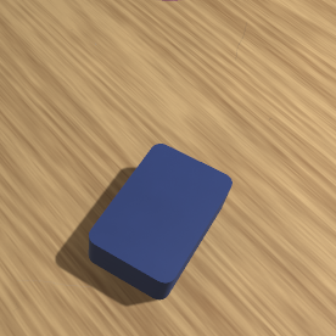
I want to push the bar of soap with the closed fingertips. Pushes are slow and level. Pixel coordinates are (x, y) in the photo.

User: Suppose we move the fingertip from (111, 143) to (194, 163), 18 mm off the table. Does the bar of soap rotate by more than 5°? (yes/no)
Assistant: yes
